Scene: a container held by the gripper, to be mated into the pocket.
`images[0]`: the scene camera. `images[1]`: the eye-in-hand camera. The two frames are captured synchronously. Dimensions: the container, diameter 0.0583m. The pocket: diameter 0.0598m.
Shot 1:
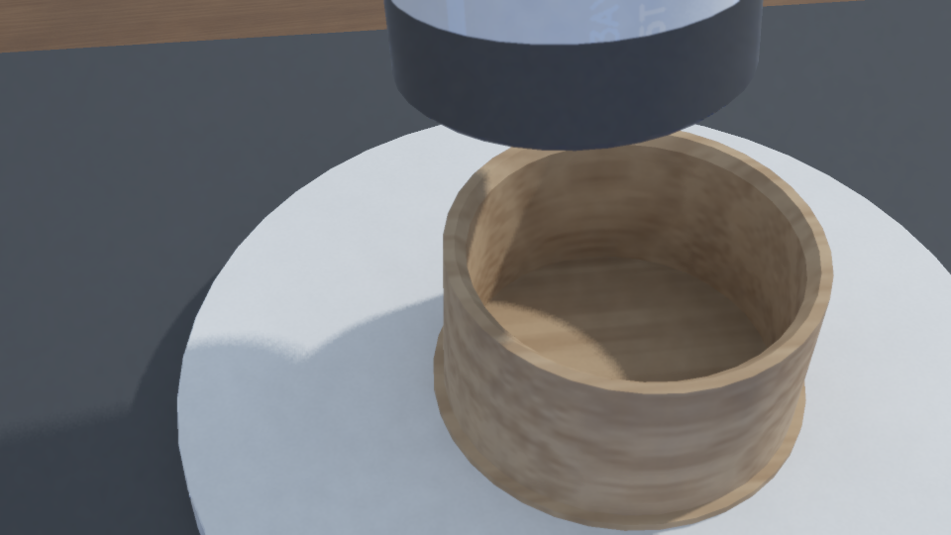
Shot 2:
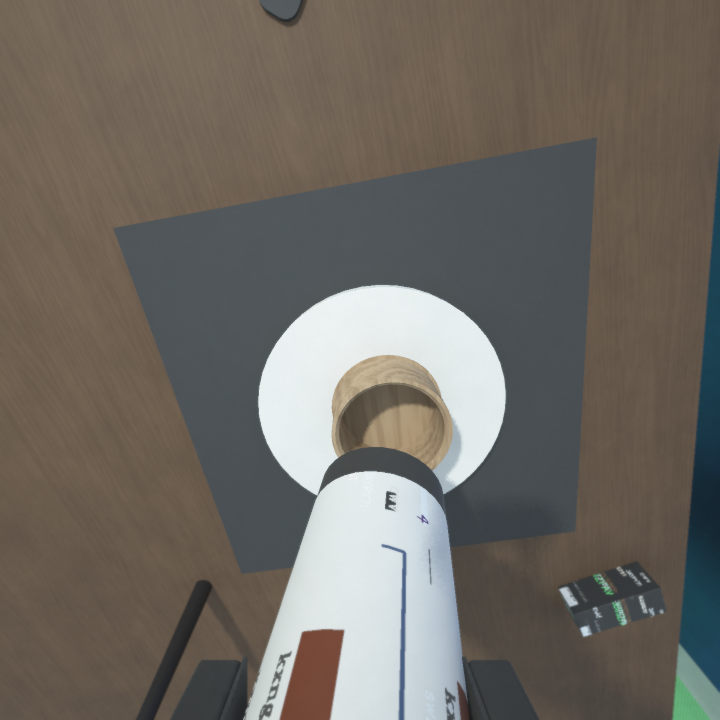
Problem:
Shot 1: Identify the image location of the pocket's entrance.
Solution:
(636, 243)

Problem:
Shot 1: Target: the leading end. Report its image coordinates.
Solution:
(573, 65)

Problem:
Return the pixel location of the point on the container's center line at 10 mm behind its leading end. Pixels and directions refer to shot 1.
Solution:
(571, 7)

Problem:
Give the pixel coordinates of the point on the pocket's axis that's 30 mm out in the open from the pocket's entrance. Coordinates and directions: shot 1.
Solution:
(656, 105)

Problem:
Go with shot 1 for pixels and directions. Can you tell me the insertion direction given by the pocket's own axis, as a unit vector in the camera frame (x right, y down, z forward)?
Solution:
[-0.01, 0.71, 0.71]

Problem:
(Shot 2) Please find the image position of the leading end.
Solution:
(381, 493)

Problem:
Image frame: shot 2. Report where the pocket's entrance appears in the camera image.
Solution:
(392, 435)

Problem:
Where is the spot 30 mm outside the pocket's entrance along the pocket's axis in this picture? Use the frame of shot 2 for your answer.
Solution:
(398, 468)

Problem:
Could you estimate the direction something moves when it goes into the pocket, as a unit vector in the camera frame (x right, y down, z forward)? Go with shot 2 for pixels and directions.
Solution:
[0.00, -0.32, 0.95]

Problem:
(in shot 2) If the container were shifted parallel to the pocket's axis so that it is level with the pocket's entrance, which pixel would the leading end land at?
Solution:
(377, 455)

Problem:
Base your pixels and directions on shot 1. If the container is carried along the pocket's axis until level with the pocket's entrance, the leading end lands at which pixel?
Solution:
(561, 210)

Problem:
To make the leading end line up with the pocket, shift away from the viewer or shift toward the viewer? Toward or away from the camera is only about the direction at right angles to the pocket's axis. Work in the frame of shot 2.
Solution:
toward

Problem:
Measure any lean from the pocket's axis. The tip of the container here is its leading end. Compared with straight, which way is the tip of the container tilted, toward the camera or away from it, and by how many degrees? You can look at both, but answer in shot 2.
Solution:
Toward the camera, 4°

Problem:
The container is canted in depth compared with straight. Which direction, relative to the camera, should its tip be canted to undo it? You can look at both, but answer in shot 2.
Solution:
Away from the camera

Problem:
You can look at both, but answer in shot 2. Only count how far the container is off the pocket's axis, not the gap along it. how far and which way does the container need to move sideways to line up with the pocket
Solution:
10.0 mm right

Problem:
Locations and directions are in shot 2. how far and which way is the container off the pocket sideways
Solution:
10.0 mm left

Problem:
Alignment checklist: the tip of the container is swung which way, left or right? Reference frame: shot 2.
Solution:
right

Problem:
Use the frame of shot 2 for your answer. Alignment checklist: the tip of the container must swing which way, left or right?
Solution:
left

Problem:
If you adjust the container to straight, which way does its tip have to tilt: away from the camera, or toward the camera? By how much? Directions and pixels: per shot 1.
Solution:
Away from the camera, 8 degrees

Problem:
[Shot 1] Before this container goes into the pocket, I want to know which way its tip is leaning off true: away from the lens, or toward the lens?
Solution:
Toward the lens

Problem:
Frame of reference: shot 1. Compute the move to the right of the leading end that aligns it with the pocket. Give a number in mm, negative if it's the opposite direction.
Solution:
+13.9

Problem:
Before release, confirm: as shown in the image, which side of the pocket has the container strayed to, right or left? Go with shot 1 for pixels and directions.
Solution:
Left

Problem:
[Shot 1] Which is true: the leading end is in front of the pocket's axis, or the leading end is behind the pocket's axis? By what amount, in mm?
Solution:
6.6 mm behind

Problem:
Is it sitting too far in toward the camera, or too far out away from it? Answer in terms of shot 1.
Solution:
Too far out away from it
